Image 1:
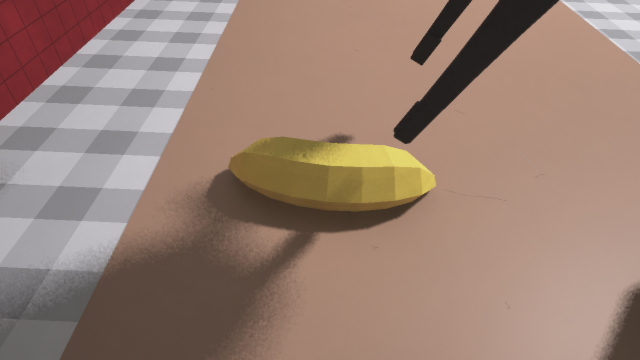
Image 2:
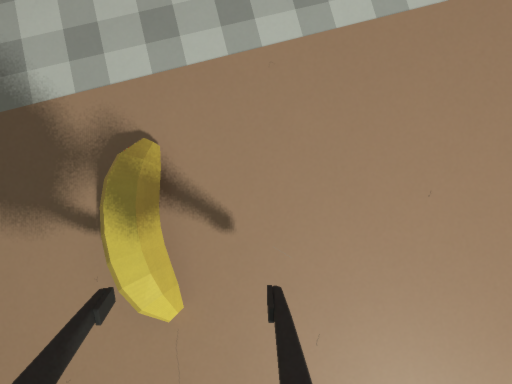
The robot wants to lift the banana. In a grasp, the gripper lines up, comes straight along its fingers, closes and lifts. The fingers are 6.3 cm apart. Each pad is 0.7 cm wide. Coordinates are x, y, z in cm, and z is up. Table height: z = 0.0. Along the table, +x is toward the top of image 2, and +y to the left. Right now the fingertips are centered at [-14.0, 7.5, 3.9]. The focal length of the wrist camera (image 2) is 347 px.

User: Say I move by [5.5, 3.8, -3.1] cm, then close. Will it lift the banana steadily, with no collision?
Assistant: Yes
